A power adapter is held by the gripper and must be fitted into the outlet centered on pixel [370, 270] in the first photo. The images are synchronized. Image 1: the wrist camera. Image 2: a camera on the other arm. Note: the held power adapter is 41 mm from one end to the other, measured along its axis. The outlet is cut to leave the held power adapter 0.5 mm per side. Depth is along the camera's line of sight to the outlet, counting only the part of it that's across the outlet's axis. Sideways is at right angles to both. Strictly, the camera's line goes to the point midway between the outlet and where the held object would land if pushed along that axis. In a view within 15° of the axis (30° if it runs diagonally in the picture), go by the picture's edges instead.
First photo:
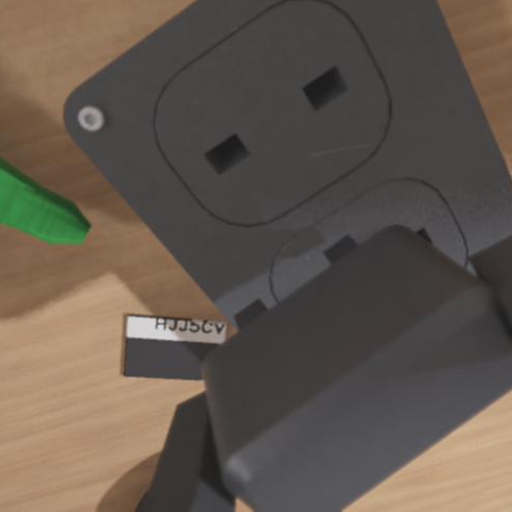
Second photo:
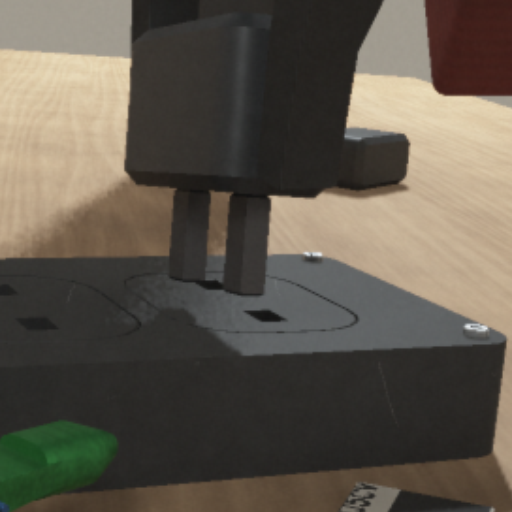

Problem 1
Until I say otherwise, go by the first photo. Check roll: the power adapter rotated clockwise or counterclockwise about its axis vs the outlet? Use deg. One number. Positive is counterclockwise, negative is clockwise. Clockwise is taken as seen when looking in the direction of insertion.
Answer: -0.2

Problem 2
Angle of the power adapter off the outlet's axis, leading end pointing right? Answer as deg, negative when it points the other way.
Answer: -8.2

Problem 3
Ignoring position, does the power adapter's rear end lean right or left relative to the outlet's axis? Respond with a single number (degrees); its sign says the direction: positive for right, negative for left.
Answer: 8.2

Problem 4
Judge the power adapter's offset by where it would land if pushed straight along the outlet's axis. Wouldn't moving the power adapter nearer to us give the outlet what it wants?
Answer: No

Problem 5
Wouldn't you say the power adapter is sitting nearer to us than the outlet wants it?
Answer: Yes

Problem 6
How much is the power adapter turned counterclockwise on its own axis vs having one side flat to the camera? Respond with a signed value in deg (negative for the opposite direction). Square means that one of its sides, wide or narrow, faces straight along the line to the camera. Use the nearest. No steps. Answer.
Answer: 3.3

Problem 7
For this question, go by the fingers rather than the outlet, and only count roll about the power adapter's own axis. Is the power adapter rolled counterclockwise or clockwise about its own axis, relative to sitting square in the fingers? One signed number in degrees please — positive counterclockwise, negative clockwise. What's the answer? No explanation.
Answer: -0.7
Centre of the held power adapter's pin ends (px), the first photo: (294, 280)
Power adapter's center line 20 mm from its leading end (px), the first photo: (330, 336)
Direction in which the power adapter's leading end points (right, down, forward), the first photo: [-0.26, -0.38, 0.89]
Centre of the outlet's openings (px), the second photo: (237, 299)
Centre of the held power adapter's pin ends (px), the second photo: (213, 287)
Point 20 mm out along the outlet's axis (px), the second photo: (246, 185)
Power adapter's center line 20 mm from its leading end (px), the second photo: (222, 161)
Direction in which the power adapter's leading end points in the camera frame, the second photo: [-0.07, 1.00, 0.07]
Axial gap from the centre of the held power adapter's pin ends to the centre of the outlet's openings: 6 mm
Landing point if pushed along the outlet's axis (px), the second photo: (210, 322)
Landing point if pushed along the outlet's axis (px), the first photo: (290, 267)

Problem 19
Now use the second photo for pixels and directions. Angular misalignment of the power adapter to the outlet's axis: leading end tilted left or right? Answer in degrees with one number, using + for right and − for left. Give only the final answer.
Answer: 0.3
